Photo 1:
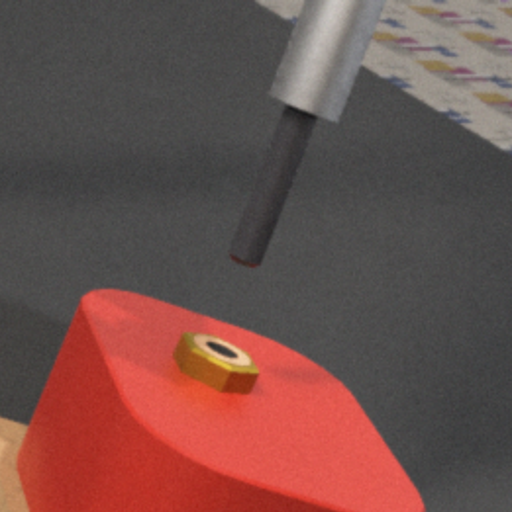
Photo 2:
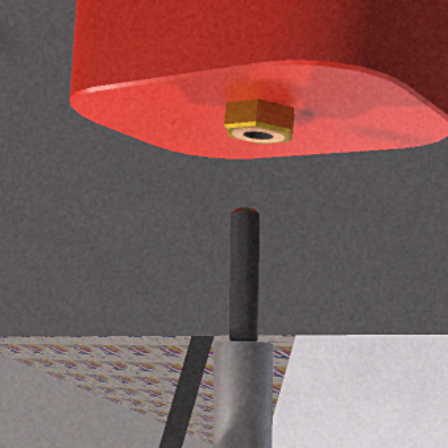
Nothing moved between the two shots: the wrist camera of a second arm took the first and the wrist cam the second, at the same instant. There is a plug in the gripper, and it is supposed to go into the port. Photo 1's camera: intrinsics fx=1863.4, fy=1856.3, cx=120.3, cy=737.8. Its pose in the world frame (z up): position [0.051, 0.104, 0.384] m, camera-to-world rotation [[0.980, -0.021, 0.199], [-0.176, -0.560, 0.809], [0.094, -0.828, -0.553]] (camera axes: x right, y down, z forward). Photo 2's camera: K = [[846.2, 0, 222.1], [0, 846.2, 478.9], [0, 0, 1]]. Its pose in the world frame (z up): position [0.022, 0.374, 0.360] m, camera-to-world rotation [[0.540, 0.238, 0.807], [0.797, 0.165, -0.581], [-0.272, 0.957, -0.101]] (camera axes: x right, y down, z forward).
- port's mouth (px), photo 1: [222, 350]
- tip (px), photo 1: [242, 263]
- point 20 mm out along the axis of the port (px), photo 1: [295, 190]
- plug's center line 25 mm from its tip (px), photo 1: [328, 44]
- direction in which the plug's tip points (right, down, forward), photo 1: [-0.35, 0.86, 0.37]
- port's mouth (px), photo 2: [258, 135]
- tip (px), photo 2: [245, 210]
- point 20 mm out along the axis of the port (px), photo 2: [243, 285]
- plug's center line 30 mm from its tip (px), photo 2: [242, 431]
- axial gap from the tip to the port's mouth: 10.3 mm
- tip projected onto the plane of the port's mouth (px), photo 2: [253, 131]
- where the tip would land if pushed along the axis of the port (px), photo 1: [206, 343]
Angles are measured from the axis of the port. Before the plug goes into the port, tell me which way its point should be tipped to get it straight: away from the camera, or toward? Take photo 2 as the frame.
Toward
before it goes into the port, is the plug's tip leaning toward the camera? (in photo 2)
no
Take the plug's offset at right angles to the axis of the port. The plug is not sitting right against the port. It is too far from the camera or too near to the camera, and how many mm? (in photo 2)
Too near to the camera, by 1.9 mm.
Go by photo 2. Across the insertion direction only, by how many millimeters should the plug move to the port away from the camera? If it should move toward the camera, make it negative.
+1.9 mm
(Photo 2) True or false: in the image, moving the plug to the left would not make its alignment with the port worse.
False
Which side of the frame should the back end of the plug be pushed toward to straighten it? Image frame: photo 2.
Left
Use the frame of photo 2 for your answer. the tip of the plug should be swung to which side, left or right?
right
